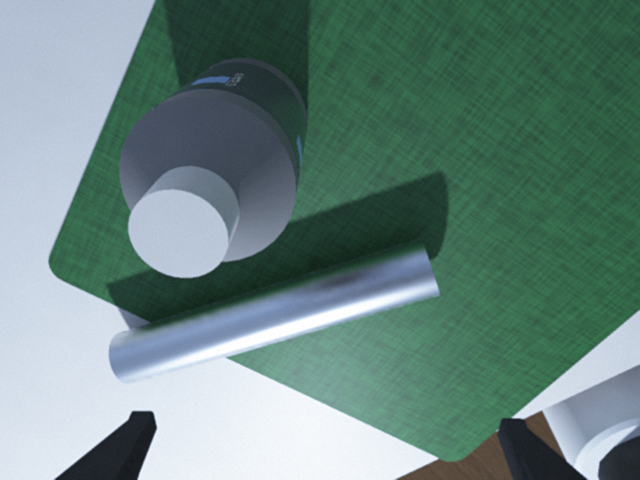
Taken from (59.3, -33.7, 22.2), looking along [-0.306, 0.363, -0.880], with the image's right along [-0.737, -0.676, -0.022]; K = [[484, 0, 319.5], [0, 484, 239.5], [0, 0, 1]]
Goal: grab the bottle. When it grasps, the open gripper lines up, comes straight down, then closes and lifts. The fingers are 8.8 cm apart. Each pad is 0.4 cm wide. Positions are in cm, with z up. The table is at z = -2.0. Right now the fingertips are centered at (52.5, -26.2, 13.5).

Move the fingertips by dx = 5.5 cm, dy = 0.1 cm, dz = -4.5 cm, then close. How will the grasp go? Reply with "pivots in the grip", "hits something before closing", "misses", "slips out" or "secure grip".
secure grip

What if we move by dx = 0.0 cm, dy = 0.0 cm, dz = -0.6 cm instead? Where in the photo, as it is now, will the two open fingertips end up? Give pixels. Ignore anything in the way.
(163, 402) and (491, 408)

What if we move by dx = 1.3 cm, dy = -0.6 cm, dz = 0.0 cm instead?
(125, 379) and (485, 386)
